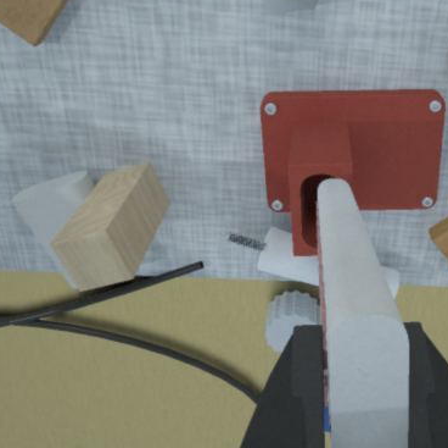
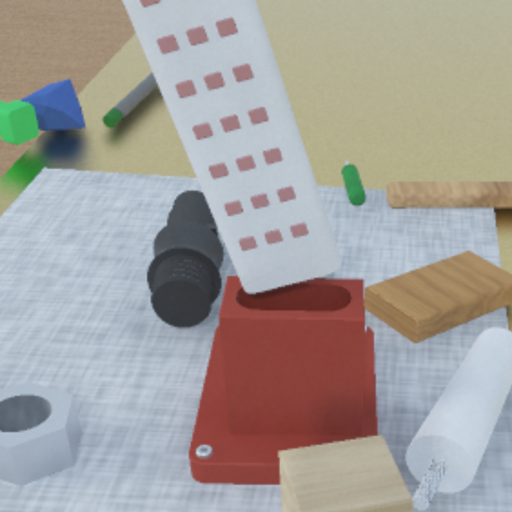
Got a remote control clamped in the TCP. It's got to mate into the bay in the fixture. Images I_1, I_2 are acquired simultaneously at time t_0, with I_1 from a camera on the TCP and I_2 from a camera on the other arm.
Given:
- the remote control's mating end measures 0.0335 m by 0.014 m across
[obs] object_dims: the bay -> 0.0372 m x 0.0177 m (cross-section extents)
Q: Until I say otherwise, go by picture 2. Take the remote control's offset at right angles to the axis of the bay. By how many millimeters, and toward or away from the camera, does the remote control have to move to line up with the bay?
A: 5.6 mm toward the camera.
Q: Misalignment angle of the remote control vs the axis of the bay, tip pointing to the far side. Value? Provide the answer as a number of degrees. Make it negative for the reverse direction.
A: -3
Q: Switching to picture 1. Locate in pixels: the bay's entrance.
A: [321, 212]
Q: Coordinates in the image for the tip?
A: [334, 217]
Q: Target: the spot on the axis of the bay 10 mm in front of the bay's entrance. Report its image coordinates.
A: [321, 225]
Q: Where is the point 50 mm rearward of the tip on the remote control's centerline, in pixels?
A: [341, 256]
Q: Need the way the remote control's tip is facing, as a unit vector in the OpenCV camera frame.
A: [-0.05, -0.18, 0.98]
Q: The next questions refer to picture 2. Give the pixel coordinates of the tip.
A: [292, 273]
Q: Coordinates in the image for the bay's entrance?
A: [294, 296]
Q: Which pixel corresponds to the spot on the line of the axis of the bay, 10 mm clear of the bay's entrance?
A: [293, 269]
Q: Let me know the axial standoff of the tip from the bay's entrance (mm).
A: 5.4 mm
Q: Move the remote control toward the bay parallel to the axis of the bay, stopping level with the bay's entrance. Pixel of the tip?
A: [293, 288]
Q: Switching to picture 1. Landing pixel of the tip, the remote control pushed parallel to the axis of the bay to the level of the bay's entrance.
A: [334, 211]
